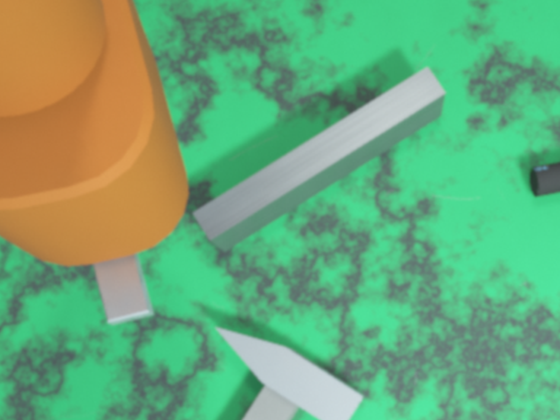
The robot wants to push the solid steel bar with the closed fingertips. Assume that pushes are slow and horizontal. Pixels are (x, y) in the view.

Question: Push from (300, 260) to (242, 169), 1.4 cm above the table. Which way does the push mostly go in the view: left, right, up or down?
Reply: up

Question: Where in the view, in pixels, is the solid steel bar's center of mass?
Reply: (323, 162)

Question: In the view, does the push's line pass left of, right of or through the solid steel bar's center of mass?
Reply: Left of it

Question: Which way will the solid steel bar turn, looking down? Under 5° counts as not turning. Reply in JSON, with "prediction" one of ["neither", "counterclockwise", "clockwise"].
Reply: {"prediction": "clockwise"}
